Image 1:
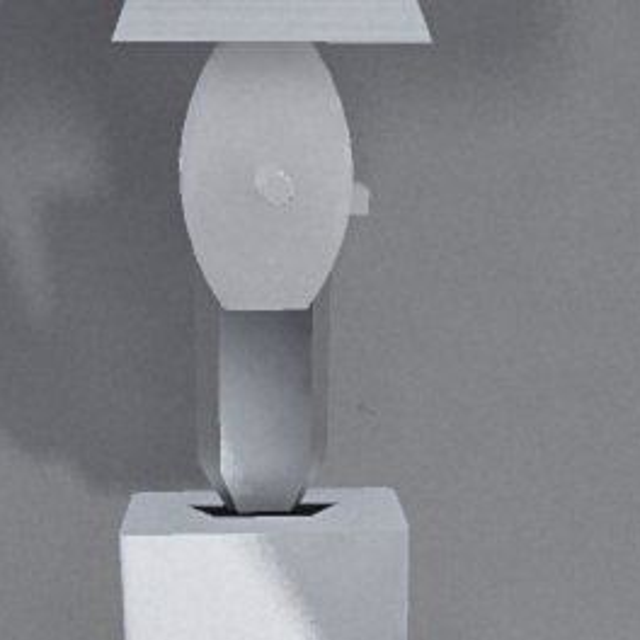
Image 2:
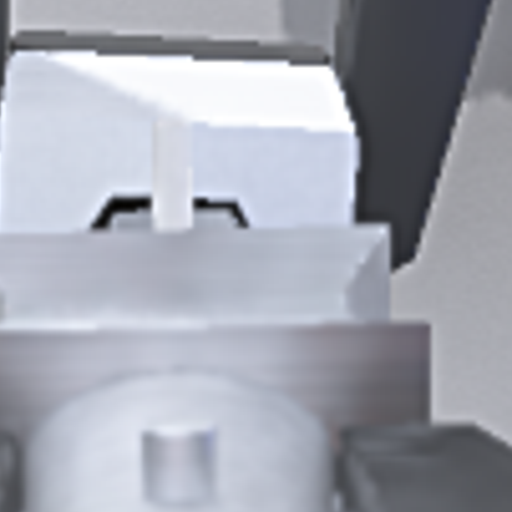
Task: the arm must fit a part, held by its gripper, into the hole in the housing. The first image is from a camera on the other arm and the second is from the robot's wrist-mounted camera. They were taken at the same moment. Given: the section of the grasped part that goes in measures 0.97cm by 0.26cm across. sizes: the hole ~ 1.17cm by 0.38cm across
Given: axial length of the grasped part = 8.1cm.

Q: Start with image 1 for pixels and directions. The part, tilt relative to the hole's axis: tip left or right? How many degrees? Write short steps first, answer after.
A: Tip at x=263, y=508
30 mm back along its center line: x=265, y=83
If it were straight, that would be at x=254, y=82
The difference has a component of 10.1 px right
At about 14.84 px/mm, that's 10.1 / 14.84 = 0.7 mm
Its rear end leans asin(0.7 / 30) = 1° that way, so its tip points left
Answer: left, 1°
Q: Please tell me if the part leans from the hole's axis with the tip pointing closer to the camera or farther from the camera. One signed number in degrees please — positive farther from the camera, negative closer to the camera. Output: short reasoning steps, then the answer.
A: If it were straight, the part would be seen about 75° from end-on
It's seen about 70° from end-on
Its rear end leans 75 - 70 = 5° closer to the camera, so its tip points farther from the camera
Answer: +5
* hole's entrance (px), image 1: x=263, y=510
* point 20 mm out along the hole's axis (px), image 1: x=258, y=237
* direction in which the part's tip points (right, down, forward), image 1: [0.00, 0.92, 0.39]
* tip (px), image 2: x=173, y=223
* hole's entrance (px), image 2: x=172, y=228
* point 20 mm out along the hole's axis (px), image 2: x=180, y=337
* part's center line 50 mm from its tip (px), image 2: x=178, y=452
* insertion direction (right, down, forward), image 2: [-0.02, -0.30, 0.95]
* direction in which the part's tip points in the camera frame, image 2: [0.00, -0.21, 0.98]
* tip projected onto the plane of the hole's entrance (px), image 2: x=172, y=222
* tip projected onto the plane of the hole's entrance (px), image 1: x=263, y=511
